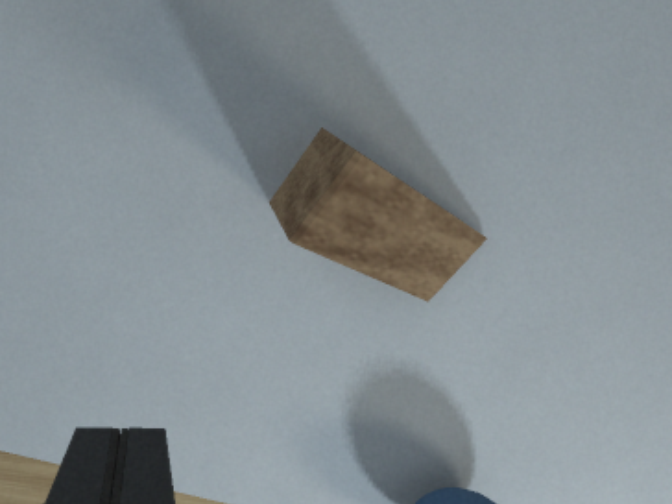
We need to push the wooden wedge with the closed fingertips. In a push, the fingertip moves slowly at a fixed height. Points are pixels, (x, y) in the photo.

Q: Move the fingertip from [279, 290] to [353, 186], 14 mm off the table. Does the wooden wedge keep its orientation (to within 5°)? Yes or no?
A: No
